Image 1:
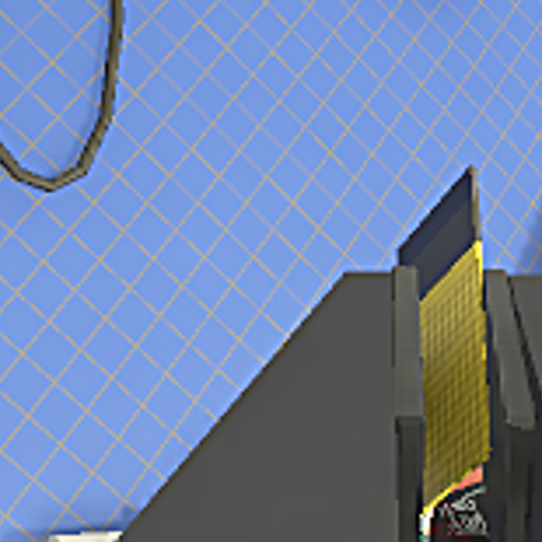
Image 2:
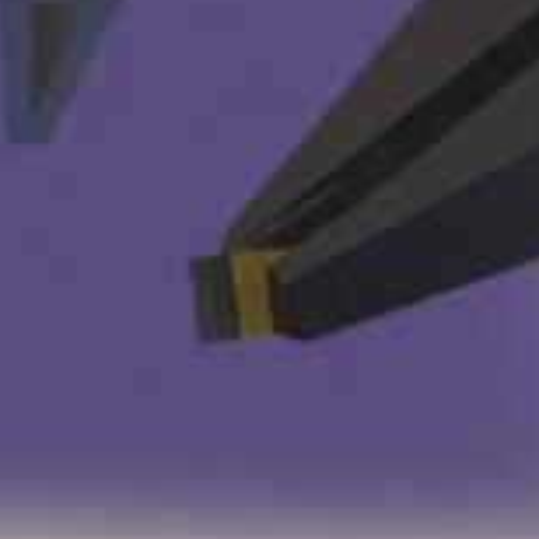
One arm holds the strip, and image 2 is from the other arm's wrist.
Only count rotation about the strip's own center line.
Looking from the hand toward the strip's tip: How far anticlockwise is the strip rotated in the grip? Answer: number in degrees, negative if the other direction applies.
-27.8

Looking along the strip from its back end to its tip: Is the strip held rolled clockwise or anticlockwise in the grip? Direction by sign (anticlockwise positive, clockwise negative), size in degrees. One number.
-27.8

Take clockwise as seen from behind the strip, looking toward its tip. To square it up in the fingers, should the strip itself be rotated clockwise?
no

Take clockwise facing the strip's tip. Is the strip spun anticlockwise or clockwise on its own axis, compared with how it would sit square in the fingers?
anticlockwise

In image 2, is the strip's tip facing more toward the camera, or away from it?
toward
